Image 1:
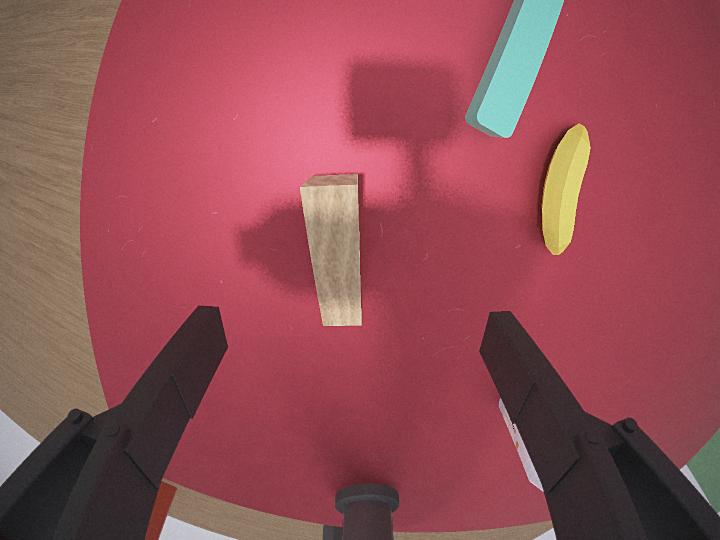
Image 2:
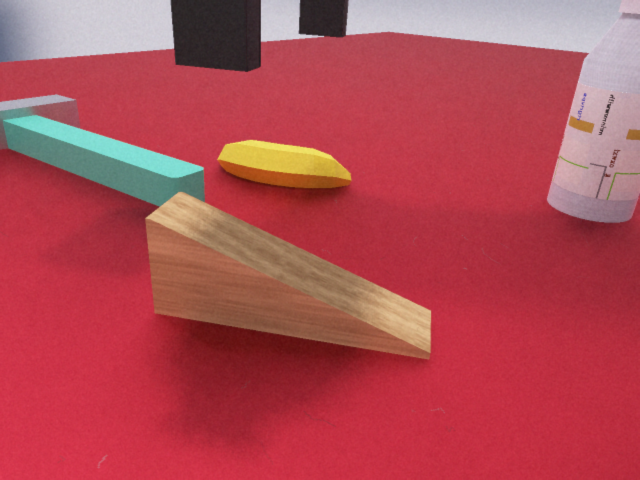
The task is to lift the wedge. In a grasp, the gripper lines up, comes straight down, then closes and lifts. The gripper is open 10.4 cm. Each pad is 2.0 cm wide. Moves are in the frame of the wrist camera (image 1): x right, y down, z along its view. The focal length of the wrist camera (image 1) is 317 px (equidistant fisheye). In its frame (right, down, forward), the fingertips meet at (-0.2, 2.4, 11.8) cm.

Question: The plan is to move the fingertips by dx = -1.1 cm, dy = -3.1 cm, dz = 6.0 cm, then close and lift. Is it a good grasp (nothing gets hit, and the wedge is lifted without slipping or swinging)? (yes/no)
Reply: no

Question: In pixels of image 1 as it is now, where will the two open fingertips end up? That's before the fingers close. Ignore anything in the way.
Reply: (247, 256) and (427, 259)
